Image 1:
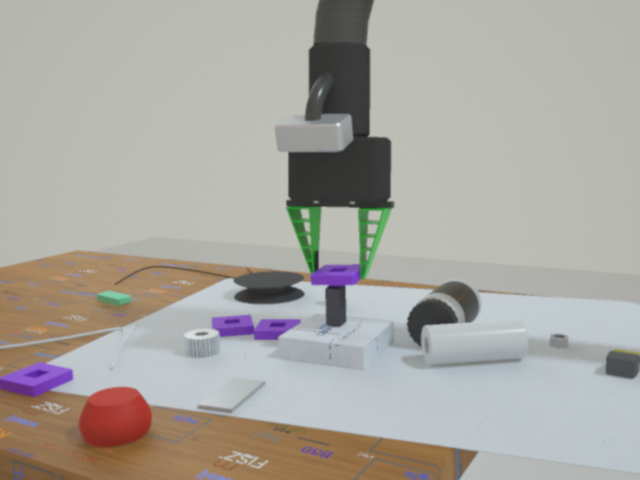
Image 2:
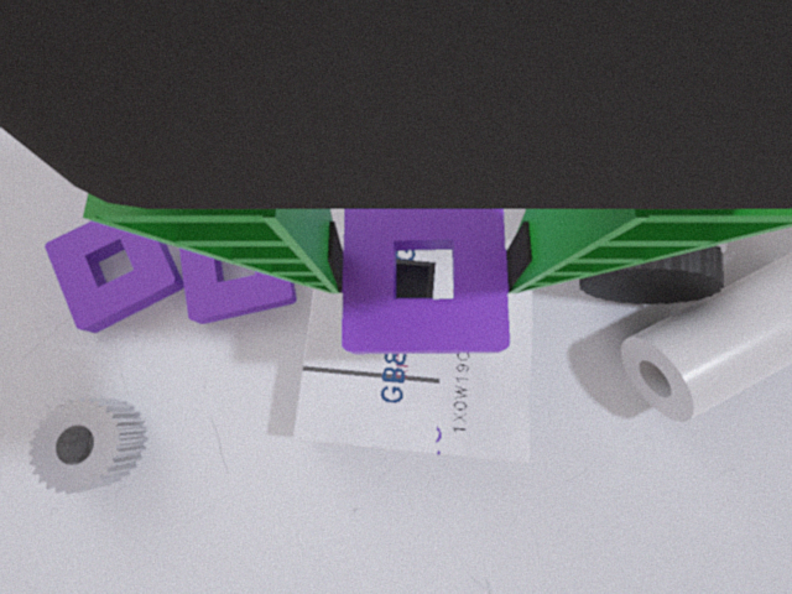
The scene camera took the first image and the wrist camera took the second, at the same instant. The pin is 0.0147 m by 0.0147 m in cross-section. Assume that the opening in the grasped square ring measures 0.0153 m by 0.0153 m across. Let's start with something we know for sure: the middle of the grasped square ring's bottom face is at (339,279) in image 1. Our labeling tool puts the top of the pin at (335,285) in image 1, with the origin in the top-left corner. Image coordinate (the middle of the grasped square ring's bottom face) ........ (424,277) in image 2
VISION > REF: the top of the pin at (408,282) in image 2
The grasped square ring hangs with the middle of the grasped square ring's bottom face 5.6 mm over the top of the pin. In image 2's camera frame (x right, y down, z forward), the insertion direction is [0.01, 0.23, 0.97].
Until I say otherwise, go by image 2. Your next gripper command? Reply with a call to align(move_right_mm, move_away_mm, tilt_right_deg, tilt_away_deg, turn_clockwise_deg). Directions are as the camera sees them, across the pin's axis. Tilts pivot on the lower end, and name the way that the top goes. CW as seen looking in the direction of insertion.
align(-4.0, -0.3, 3, 3, 5)
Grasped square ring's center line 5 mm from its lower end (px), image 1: (338,274)
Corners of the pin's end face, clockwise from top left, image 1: (327,286), (332,283), (343,284), (338,286)
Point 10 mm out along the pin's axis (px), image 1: (335,274)
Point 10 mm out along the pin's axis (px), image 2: (409,272)
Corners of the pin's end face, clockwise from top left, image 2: (391,262), (429,265), (426,302), (388,298)
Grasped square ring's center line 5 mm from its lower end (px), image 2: (424,273)
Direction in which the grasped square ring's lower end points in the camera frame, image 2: [0.07, 0.20, 0.98]
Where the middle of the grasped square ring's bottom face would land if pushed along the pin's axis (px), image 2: (423,283)
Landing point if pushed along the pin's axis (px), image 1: (339,285)
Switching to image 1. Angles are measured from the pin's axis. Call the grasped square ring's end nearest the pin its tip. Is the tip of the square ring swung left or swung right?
It's swung right.
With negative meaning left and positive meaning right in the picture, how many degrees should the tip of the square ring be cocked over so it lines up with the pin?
-4.0°
